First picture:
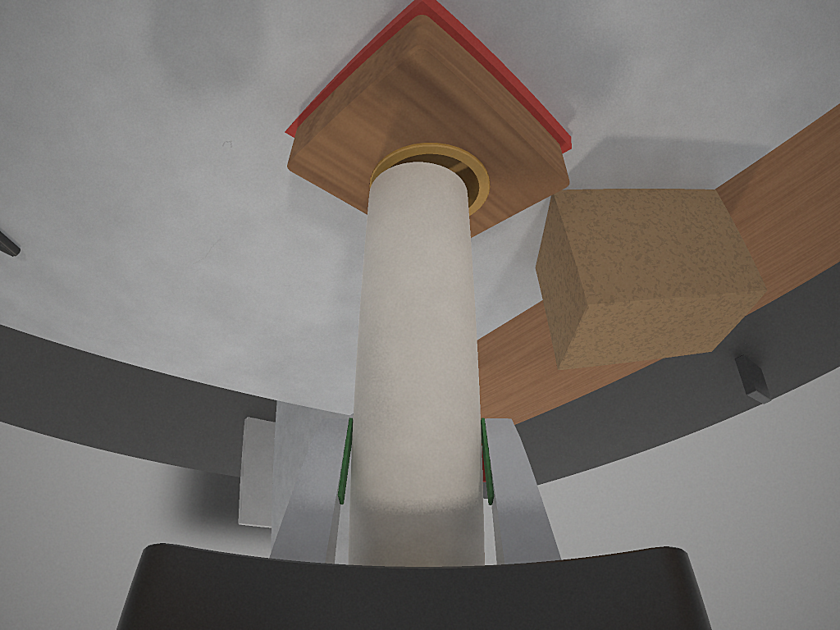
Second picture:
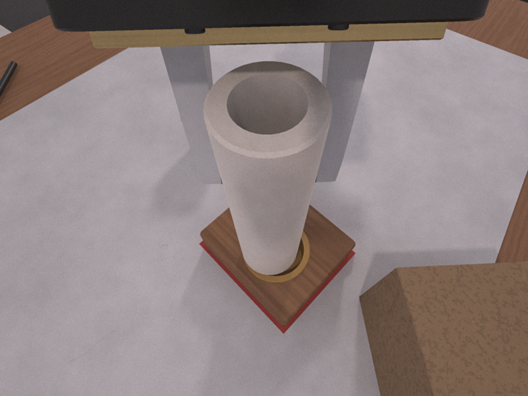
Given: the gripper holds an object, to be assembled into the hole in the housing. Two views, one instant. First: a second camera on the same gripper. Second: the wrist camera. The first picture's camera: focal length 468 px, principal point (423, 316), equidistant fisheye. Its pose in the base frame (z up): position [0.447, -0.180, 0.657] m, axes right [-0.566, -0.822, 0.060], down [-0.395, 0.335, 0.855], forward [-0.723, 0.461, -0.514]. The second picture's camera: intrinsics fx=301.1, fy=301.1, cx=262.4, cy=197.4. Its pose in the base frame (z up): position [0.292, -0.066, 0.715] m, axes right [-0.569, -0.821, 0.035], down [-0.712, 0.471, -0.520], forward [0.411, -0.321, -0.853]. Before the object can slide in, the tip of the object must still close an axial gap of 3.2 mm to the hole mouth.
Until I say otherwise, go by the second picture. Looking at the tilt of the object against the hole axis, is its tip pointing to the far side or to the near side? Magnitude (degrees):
0°
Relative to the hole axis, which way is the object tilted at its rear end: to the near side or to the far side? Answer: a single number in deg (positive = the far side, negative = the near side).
0
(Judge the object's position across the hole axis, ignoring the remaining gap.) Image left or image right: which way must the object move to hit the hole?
Image right
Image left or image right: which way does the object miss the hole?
Image left
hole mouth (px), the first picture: (429, 189)
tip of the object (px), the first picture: (418, 197)
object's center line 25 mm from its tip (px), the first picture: (417, 253)
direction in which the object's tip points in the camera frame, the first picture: [0.00, -0.89, 0.46]
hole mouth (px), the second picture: (276, 248)
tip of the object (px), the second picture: (269, 247)
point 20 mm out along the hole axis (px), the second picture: (276, 237)
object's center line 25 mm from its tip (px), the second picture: (269, 233)
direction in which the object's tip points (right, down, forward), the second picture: [0.02, 0.46, 0.89]
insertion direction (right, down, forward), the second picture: [0.02, 0.47, 0.88]
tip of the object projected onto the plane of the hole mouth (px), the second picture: (269, 248)
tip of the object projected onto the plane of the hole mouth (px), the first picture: (418, 190)
